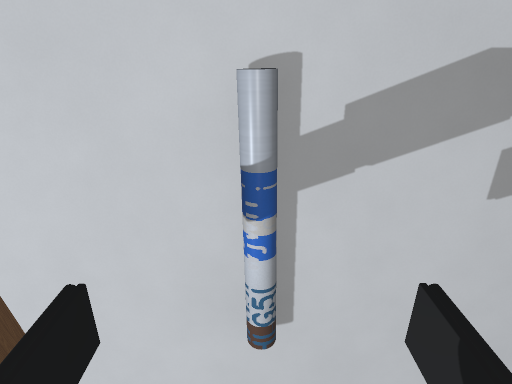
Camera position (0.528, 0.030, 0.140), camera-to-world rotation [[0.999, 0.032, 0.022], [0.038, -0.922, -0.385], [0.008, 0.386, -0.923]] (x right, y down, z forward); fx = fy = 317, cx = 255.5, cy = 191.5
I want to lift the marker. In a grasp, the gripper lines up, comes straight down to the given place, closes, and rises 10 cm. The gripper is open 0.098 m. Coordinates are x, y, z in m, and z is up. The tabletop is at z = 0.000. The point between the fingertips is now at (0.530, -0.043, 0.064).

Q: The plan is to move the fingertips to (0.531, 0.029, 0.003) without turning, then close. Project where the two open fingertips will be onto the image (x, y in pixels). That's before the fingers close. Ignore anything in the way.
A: (139, 59) and (385, 61)

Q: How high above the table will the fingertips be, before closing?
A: 0.003 m

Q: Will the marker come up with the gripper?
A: Yes.
